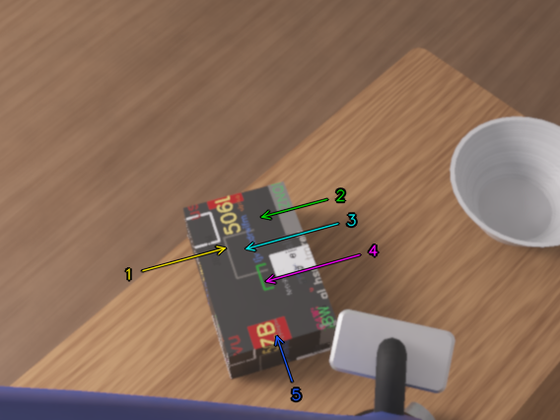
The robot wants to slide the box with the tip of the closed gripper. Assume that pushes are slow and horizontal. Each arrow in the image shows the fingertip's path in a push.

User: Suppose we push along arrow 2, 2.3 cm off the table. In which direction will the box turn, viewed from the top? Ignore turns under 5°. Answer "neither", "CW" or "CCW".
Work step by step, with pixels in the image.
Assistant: The push goes from [327, 199] to [261, 217].
In the image, it goes mostly left.
The center of mass is at [258, 277].
The push's line passes above the center of mass.
Pushing left, above the center of mass, turns it counterclockwise.
Answer: CCW
